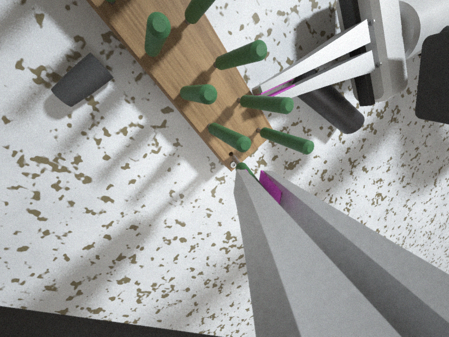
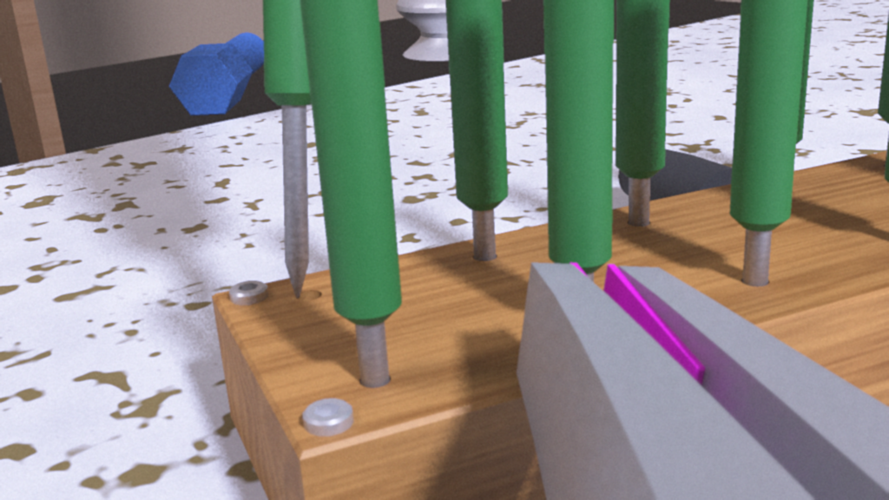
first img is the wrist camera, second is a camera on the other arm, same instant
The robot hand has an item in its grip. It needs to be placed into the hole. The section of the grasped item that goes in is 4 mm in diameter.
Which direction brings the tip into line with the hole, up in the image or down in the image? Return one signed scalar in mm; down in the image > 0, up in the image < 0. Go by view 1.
-1.4
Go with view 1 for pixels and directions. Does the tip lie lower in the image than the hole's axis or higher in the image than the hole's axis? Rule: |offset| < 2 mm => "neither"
neither
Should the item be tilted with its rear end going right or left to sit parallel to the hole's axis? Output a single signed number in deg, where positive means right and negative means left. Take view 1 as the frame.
12
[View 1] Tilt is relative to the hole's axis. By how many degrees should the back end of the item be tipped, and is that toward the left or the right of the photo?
12°, toward the right.
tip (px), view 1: (232, 155)
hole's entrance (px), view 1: (231, 154)
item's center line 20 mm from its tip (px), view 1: (237, 162)
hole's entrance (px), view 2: (308, 295)
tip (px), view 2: (297, 297)
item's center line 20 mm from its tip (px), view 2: (295, 179)
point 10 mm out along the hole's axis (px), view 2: (302, 240)
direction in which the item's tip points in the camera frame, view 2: [-0.01, 0.99, 0.17]
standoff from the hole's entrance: 0.2 mm
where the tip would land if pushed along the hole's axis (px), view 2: (297, 298)
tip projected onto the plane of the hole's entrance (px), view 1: (232, 155)
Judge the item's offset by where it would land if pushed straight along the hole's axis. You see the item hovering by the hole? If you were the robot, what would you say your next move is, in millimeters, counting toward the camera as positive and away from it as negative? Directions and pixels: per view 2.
-0.9 mm
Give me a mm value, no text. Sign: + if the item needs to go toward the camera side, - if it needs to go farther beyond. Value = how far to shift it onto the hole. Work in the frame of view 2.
-0.9
